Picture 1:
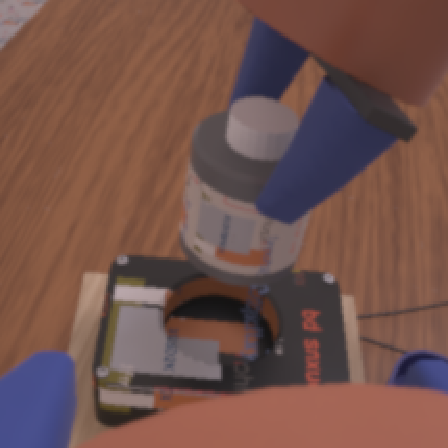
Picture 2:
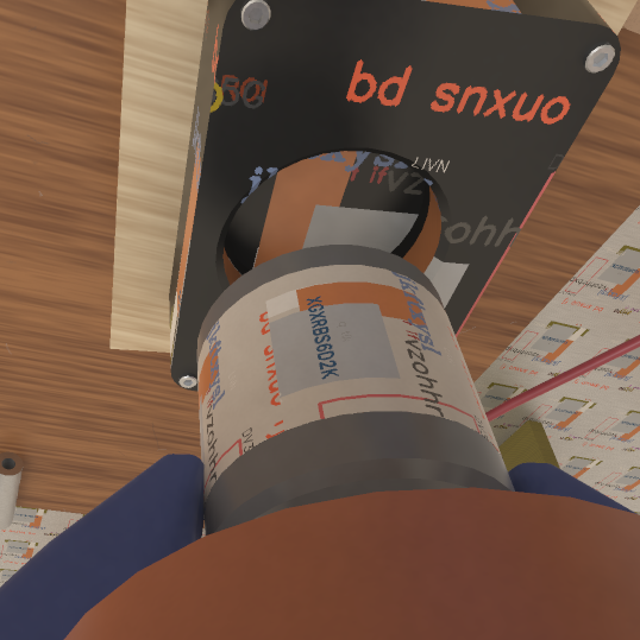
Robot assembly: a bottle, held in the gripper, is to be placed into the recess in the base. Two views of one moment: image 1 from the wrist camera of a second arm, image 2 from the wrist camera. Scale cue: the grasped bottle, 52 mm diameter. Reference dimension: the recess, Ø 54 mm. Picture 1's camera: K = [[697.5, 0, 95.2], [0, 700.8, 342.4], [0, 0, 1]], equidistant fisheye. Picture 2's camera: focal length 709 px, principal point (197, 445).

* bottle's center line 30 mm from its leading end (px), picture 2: (339, 450)
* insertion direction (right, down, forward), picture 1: [0.03, 0.64, 0.77]
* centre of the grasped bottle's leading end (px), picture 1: (238, 246)
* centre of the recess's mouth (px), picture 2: (331, 255)
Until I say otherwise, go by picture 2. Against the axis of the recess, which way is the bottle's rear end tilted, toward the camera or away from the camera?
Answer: toward
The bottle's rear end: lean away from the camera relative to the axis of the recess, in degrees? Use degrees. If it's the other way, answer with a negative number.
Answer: -3
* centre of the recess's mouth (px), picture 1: (221, 316)
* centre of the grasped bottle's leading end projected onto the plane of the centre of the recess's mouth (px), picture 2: (297, 239)
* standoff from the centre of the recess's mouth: 35 mm
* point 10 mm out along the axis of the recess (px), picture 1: (223, 301)
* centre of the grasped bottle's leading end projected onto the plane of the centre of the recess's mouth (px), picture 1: (229, 301)
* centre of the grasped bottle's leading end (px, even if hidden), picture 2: (317, 341)
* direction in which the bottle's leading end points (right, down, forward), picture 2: [-0.03, -0.77, 0.63]
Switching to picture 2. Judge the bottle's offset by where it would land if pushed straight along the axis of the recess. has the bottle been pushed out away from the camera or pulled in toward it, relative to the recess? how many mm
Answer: pulled in toward the camera, 8 mm
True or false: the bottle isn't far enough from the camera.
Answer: True
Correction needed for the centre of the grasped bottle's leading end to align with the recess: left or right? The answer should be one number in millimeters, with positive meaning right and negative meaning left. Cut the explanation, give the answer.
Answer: +7
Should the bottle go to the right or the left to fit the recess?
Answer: It should go to the right.
